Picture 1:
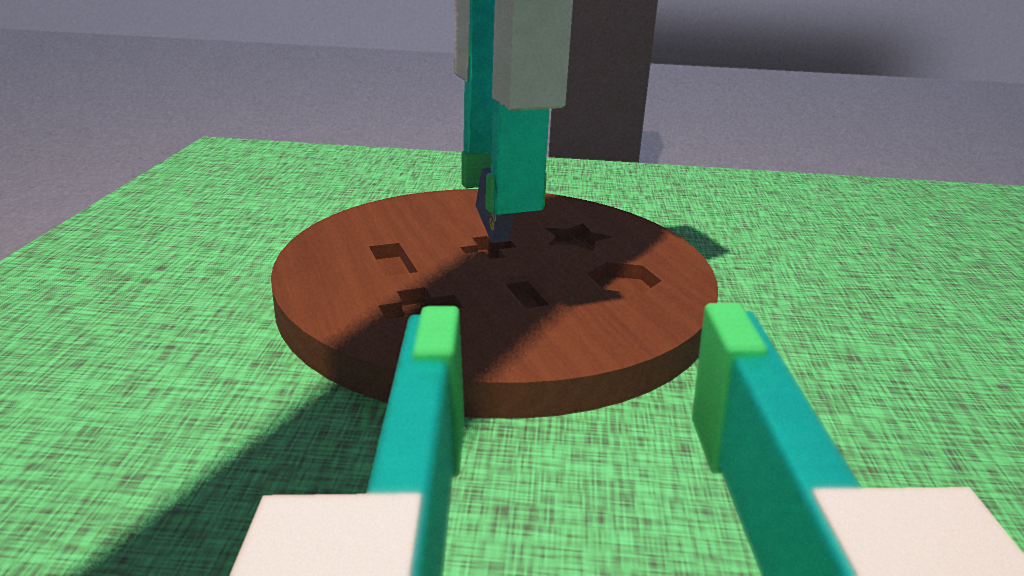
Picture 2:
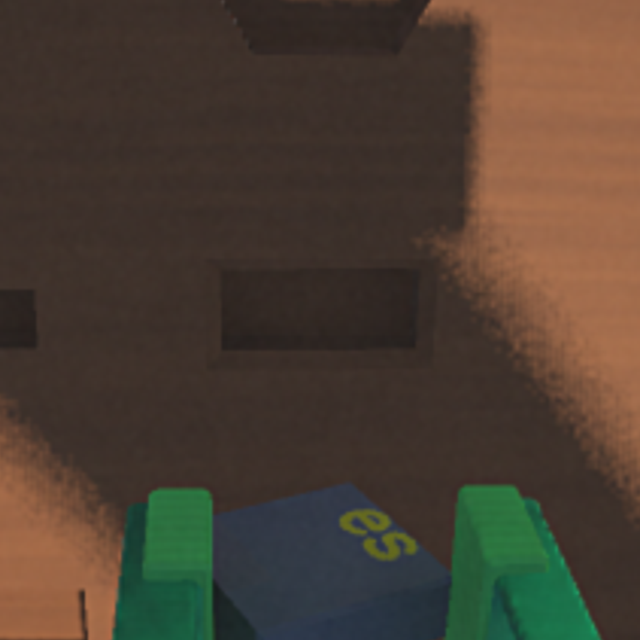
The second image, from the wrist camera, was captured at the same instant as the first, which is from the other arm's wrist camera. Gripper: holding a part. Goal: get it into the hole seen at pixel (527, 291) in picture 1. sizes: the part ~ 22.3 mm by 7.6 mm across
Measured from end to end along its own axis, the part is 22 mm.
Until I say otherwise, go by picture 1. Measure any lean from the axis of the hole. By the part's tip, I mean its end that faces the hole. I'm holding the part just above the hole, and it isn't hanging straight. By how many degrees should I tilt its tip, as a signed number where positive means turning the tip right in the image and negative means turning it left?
7.3°
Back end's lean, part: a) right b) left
a
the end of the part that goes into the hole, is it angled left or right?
left
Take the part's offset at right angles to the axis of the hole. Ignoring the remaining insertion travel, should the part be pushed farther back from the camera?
No.
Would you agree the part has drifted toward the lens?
No
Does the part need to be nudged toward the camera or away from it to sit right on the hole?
Toward it
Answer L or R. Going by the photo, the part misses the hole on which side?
L
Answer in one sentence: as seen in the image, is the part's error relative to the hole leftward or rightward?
Its error is leftward.
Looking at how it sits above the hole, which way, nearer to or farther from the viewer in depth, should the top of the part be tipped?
Away from the viewer
